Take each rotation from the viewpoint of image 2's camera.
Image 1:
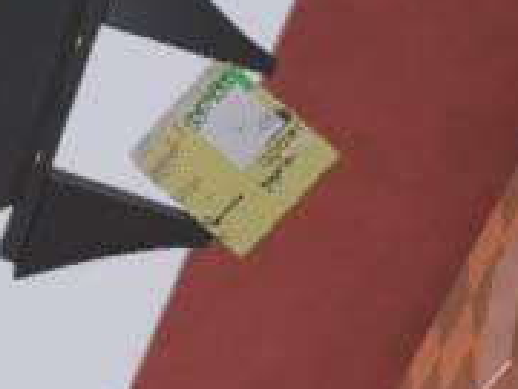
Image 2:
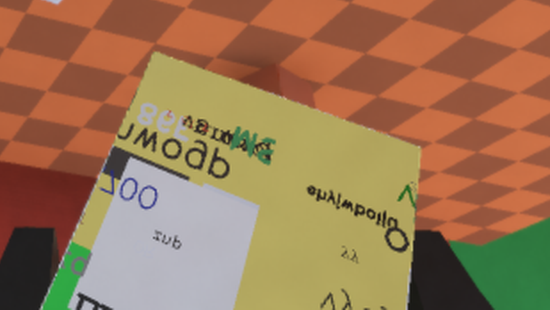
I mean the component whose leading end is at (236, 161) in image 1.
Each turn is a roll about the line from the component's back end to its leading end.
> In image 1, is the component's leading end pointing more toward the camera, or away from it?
toward

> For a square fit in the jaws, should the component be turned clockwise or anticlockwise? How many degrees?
23° anticlockwise
